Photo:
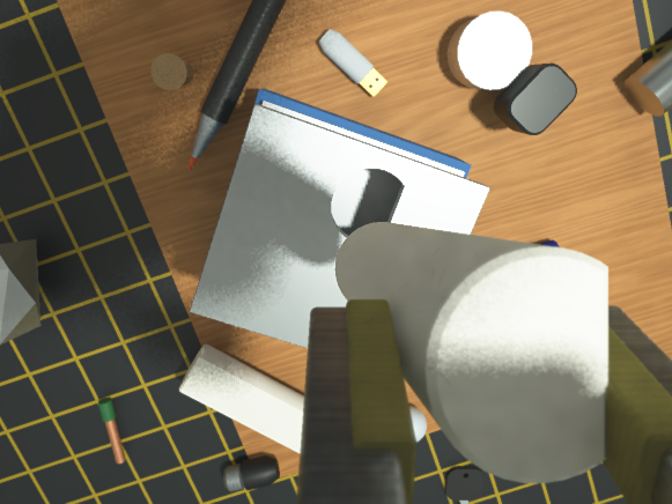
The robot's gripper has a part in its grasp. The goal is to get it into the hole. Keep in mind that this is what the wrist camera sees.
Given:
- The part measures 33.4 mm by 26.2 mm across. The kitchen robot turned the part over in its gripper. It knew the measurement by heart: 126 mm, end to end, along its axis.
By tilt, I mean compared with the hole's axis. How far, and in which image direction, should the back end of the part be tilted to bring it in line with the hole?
3.6° to the left

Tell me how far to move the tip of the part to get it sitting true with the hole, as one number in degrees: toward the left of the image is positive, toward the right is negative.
-3.6°

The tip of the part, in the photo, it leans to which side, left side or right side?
left

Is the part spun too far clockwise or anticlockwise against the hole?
anticlockwise

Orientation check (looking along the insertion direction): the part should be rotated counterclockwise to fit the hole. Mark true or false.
False

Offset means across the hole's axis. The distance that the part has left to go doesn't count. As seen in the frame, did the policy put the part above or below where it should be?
Below

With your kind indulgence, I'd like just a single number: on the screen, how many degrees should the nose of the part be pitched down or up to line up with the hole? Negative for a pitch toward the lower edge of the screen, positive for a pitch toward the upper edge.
+12.3°

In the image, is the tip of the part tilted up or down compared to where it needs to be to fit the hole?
down

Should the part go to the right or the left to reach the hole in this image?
The right
